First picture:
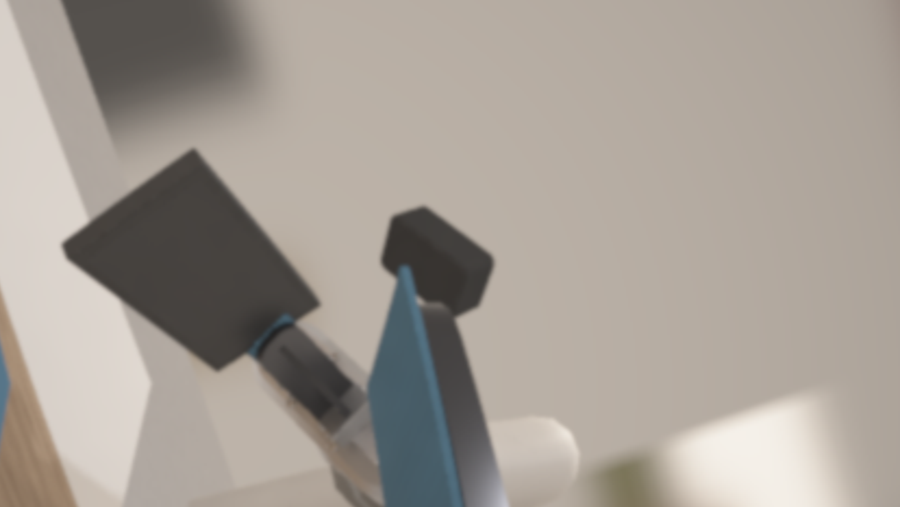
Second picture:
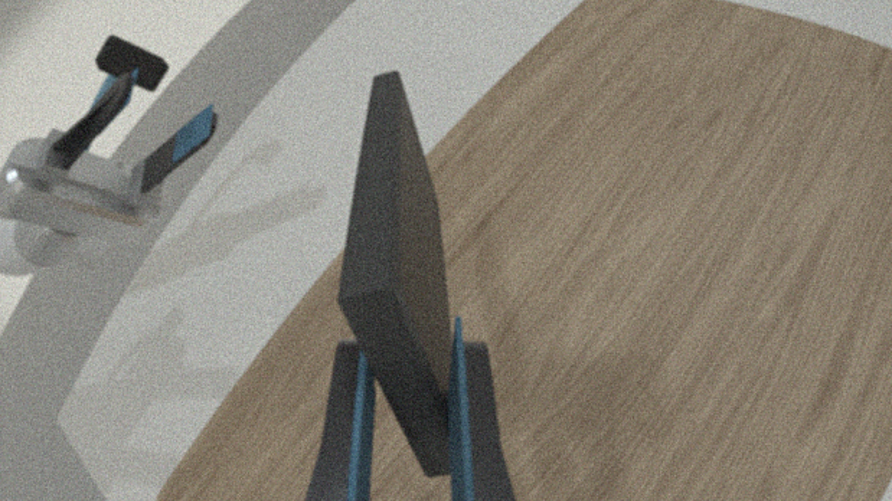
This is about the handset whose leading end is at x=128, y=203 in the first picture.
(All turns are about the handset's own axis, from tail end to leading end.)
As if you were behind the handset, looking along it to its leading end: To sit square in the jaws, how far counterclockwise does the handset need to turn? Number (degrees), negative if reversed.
-15.8
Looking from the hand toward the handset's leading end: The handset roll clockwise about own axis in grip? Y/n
no
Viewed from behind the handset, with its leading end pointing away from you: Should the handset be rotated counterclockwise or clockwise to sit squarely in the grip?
clockwise
